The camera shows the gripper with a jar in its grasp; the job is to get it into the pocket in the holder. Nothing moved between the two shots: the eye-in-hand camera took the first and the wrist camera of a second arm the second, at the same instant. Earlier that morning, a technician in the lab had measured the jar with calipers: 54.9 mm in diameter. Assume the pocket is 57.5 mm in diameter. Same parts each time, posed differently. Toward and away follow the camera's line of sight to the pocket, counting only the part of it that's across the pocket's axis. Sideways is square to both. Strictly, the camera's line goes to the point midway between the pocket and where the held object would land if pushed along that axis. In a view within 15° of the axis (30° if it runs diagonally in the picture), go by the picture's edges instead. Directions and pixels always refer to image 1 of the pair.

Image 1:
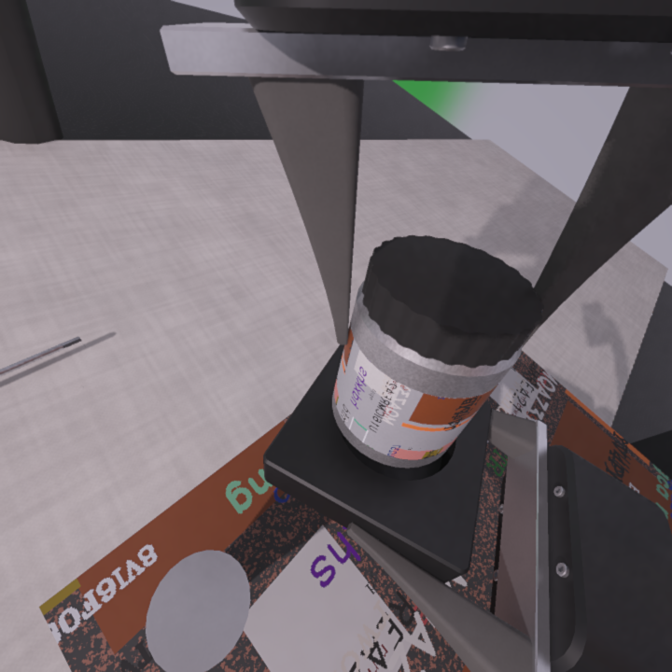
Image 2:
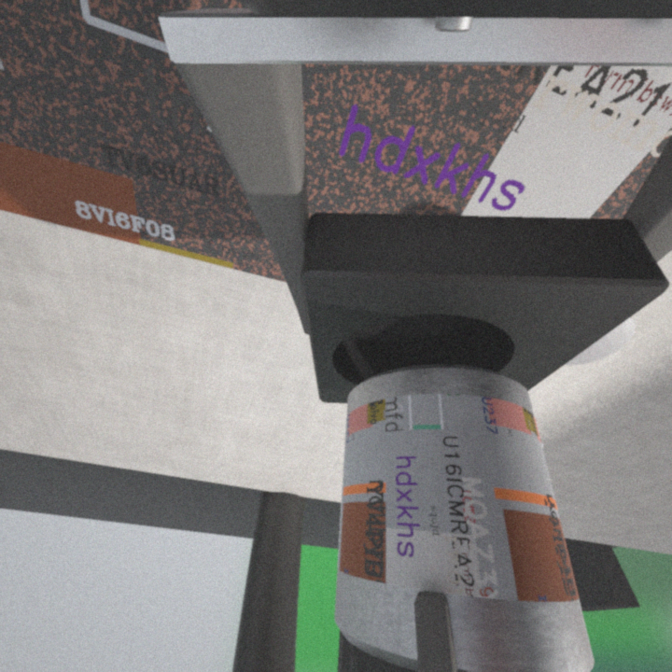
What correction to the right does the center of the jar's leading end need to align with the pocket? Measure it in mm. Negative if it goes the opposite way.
+3.8
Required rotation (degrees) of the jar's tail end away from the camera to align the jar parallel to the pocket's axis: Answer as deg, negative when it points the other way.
-2
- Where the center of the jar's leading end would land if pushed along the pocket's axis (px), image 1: (386, 422)

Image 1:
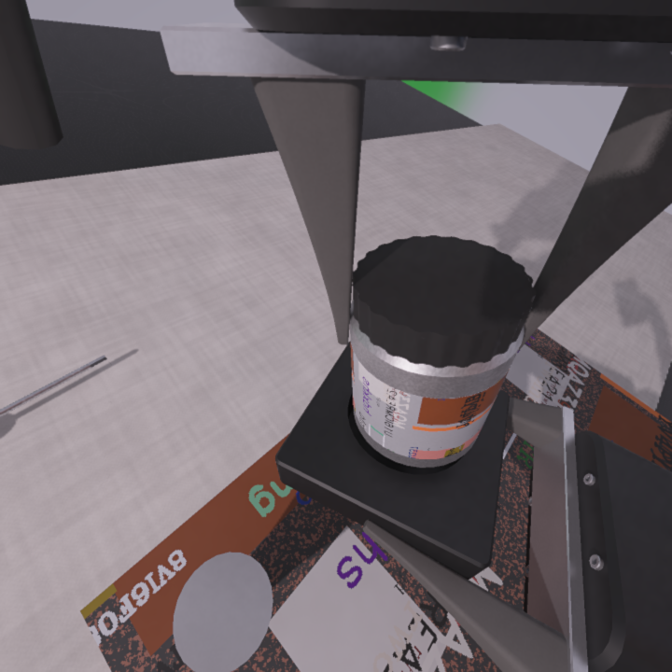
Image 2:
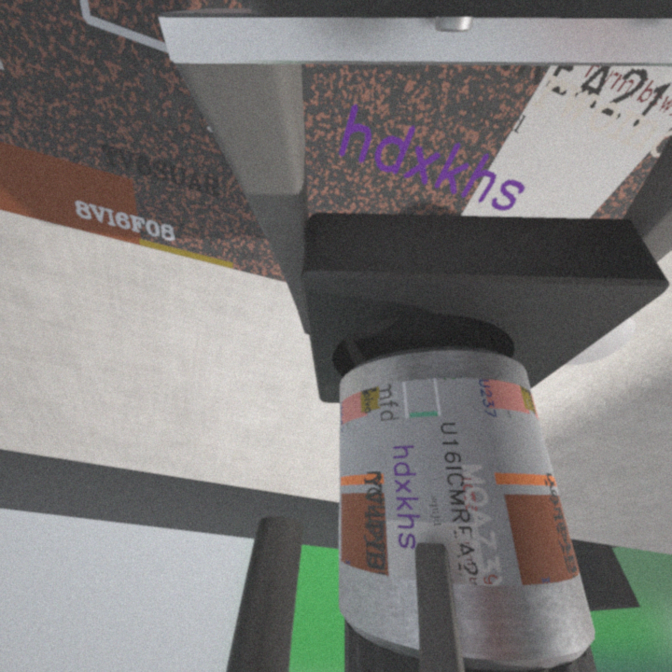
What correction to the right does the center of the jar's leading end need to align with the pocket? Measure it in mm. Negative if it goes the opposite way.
-1.9
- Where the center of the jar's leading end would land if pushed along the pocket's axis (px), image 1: (411, 417)
